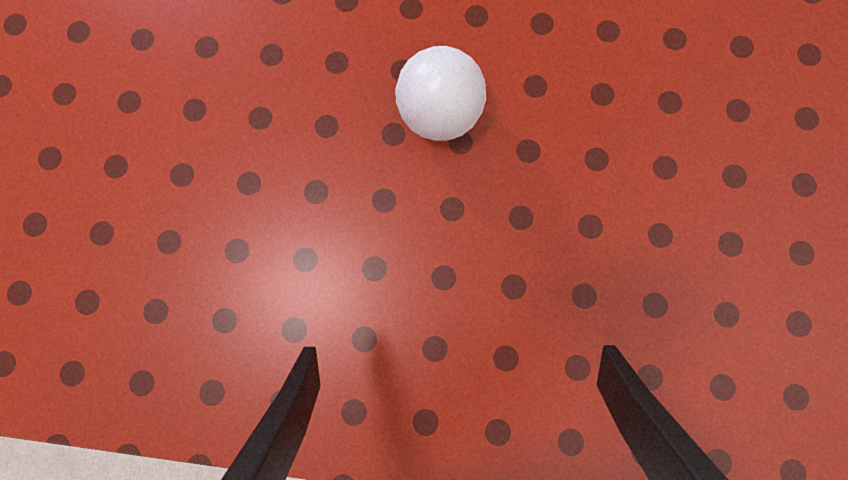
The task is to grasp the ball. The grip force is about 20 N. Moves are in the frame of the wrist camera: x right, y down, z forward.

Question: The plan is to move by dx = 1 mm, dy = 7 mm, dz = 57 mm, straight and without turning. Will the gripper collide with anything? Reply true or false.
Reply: true
